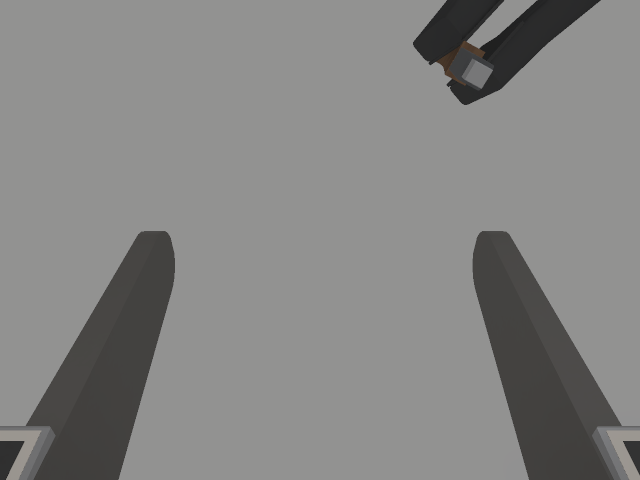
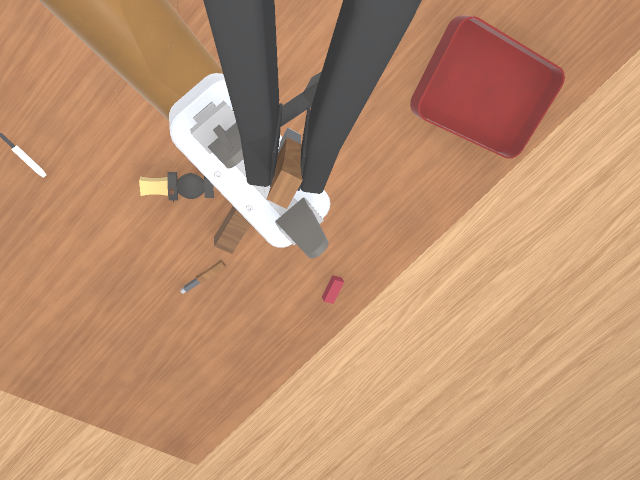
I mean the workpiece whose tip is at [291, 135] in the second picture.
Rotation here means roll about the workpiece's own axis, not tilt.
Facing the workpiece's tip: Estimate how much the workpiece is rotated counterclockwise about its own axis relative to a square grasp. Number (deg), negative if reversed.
20
